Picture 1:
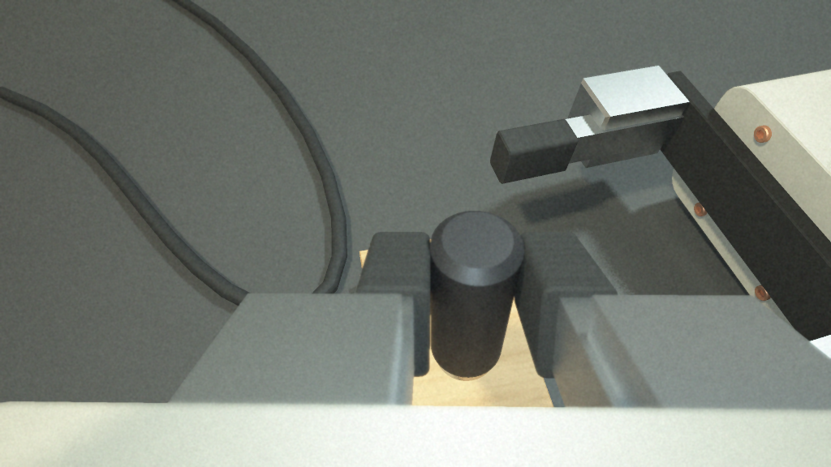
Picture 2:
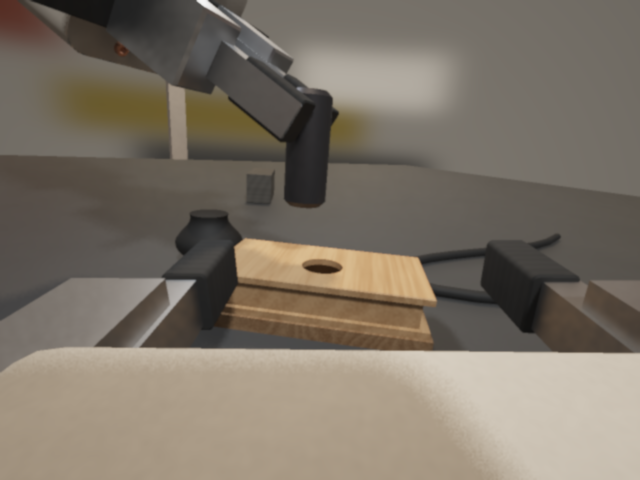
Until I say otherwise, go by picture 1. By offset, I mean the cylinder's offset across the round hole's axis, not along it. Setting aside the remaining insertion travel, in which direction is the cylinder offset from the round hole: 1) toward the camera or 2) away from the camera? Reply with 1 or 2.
1
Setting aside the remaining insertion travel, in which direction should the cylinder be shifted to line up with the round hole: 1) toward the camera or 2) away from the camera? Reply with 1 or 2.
2
